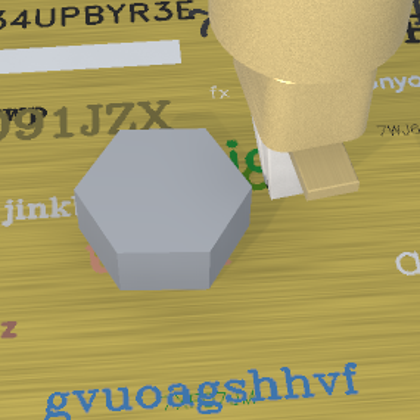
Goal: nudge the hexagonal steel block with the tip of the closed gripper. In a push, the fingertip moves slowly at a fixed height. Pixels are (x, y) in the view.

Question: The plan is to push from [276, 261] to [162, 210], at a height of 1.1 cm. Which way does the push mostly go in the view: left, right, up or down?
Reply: left

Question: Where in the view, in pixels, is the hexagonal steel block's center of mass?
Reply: [163, 208]

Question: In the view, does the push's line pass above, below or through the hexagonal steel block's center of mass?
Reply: Through it

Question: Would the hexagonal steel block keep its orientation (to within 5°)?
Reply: Yes
